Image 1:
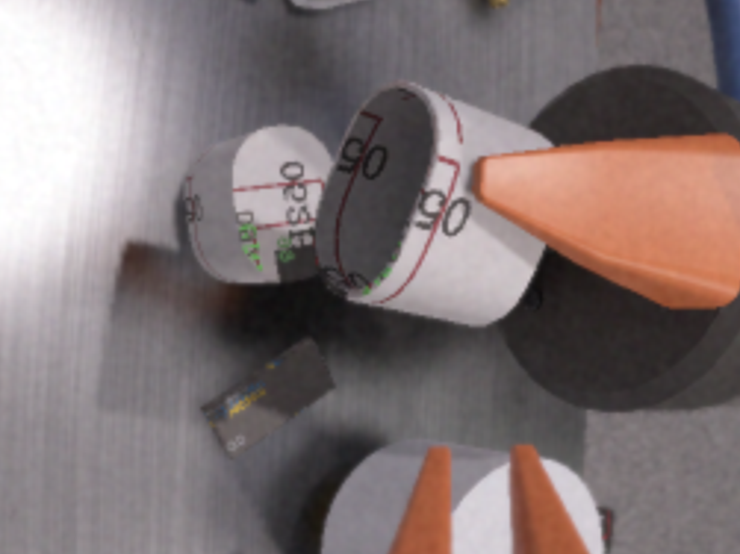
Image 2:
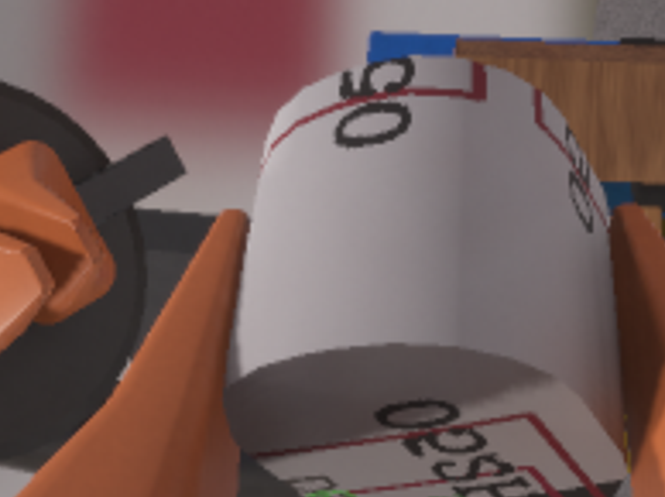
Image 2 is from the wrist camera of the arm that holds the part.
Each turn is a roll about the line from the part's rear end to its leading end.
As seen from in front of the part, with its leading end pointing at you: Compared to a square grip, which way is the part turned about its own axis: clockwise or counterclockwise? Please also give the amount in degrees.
26 degrees clockwise

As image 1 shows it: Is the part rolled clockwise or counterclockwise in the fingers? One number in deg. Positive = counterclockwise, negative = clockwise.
-26

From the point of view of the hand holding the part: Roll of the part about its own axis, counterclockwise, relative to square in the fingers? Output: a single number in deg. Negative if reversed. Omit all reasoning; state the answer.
26

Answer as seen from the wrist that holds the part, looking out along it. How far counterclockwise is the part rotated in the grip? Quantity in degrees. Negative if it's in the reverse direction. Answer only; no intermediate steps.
26
